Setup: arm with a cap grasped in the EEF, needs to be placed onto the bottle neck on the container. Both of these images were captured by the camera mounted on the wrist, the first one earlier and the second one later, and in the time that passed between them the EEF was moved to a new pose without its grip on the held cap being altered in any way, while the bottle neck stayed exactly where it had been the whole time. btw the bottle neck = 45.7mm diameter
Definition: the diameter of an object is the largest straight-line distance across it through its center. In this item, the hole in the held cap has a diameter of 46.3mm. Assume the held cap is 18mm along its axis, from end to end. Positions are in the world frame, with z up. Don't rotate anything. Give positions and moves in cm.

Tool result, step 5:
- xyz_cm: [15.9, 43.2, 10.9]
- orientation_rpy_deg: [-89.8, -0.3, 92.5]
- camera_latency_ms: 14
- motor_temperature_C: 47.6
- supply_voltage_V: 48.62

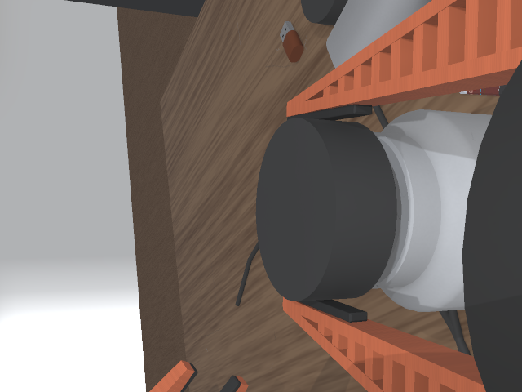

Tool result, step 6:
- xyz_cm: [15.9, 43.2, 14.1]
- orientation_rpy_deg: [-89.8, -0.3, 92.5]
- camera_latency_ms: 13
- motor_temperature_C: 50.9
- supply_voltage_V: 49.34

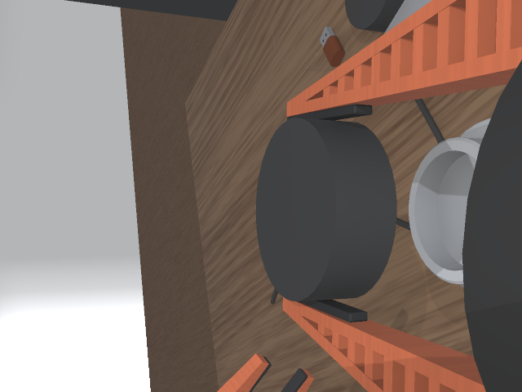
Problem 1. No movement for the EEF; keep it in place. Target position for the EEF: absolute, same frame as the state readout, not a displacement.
[15.9, 43.2, 14.1]

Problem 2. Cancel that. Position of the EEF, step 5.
[15.9, 43.2, 10.9]
